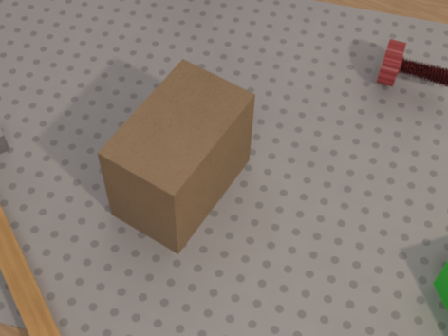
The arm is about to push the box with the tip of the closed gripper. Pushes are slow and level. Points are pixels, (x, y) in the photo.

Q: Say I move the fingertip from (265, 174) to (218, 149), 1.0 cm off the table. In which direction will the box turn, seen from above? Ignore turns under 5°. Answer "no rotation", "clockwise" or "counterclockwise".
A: counterclockwise
